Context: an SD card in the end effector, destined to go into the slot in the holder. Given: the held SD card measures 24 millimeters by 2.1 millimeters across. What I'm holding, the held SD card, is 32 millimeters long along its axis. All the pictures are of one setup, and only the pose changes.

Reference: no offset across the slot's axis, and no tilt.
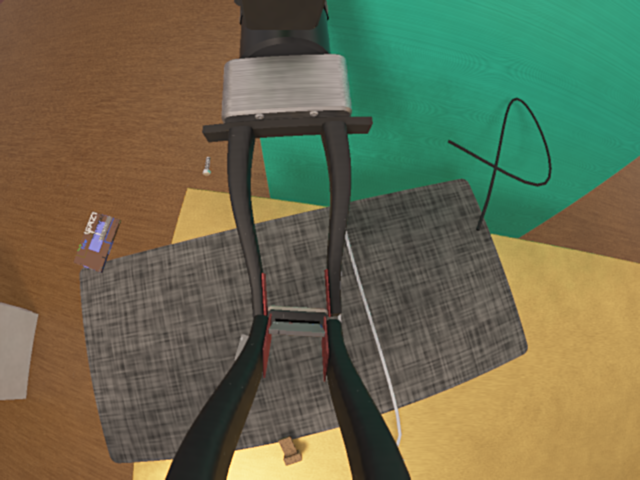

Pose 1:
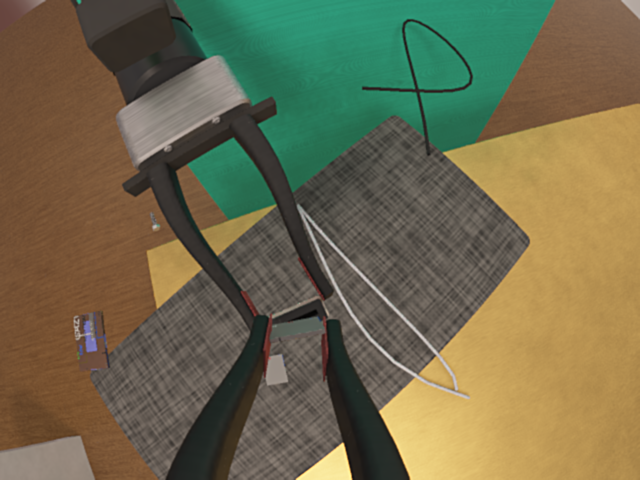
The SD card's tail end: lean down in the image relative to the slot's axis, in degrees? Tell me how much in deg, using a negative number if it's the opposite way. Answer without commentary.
5.0
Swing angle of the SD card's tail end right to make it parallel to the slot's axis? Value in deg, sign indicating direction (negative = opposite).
-2.1
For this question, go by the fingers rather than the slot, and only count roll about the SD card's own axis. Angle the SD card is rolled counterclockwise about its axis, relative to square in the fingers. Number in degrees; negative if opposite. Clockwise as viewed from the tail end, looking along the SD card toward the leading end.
13.7
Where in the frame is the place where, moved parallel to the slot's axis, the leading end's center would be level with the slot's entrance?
(295, 321)
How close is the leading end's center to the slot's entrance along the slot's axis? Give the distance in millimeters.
Unclear from nearly end-on: probably 0 to 16 mm. A look from the side would help.

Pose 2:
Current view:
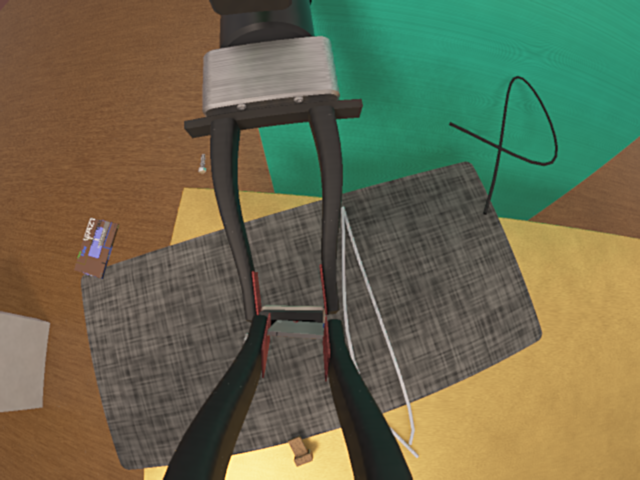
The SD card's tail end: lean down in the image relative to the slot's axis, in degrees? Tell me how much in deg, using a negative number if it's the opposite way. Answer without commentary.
1.7
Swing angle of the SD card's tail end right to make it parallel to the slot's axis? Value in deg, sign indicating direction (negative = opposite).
3.0
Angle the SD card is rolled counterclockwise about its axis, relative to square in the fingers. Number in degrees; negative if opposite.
0.1
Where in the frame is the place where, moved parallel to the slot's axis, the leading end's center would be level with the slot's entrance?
(301, 323)
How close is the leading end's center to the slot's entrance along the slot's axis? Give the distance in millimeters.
Unclear from nearly end-on: probably 0 to 12 mm. A look from the side would help.

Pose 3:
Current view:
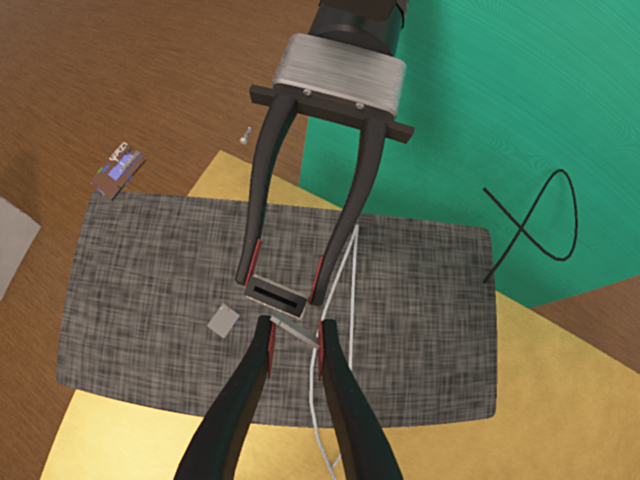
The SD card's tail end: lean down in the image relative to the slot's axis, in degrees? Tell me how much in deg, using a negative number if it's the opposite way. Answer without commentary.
0.0
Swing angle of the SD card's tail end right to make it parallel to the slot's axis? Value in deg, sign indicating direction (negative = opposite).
0.0
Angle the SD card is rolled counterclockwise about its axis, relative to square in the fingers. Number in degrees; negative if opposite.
-29.6
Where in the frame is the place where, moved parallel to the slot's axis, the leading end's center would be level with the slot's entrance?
(295, 323)
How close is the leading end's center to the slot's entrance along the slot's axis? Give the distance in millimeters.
Unclear from nearly end-on: probably 0 to 19 mm. A look from the side would help.

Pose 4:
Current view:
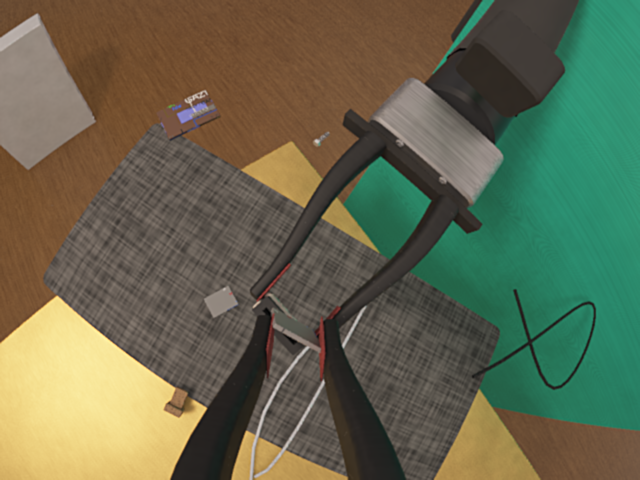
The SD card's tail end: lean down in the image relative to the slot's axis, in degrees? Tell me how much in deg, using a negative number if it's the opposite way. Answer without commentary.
8.8
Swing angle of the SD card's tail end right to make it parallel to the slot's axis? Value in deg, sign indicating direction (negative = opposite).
-6.3
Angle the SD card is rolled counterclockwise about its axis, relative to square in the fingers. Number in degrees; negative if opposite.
-28.2
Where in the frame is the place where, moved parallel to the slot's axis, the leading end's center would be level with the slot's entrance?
(292, 319)
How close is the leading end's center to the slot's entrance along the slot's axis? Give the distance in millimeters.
Unclear from nearly end-on: probably 0 to 18 mm. A look from the side would help.

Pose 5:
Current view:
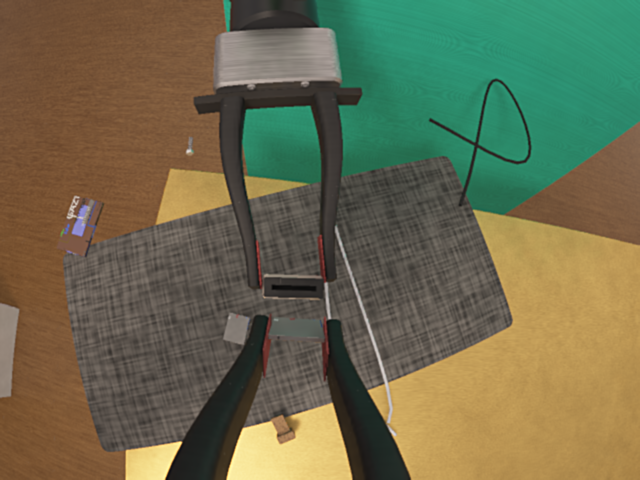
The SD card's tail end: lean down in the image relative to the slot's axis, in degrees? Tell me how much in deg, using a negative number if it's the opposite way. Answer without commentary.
6.6
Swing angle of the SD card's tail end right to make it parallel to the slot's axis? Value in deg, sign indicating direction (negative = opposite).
4.2
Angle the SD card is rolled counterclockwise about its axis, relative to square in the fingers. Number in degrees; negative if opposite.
-0.3
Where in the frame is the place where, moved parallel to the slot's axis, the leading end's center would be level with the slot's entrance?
(296, 317)
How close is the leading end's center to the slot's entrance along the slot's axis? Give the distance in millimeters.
Unclear from nearly end-on: probably 6 to 26 mm. A look from the side would help.

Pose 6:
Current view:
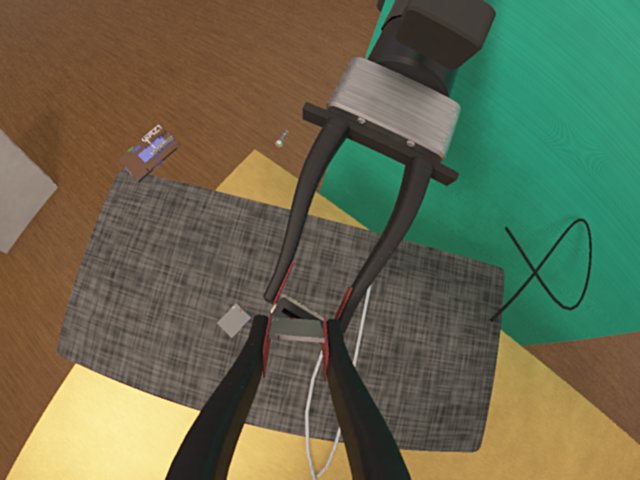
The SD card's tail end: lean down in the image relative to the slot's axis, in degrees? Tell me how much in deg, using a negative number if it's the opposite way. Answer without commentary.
8.2
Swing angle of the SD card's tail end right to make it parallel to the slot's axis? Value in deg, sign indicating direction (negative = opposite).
-0.1
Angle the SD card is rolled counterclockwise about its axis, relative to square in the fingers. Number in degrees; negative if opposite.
-1.6
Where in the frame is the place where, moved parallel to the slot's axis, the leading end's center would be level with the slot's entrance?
(297, 318)
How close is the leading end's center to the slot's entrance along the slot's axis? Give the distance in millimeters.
Unclear from nearly end-on: probably 5 to 24 mm. A look from the side would help.

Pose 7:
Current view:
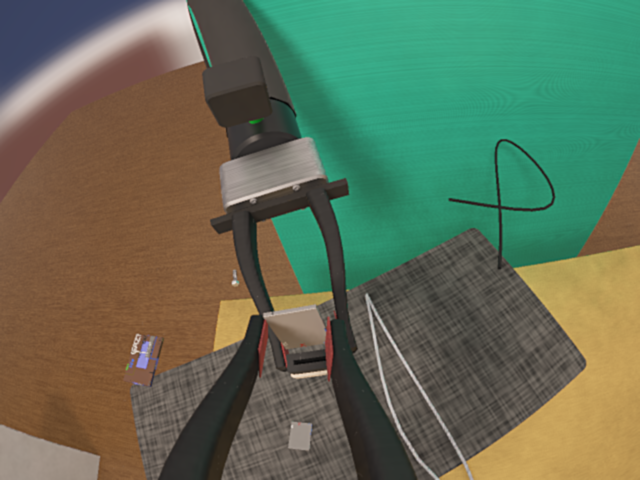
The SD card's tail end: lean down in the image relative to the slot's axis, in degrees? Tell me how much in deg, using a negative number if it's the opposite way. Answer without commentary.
-17.0
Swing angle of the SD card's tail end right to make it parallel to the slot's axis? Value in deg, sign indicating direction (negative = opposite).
6.2
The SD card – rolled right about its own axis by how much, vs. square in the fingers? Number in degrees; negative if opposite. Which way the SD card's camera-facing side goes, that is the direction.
3.2
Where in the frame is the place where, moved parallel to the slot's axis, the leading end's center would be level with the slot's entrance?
(317, 353)
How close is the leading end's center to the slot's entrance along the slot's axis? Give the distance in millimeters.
Unclear from nearly end-on: probably 22 to 43 mm. A look from the side would help.
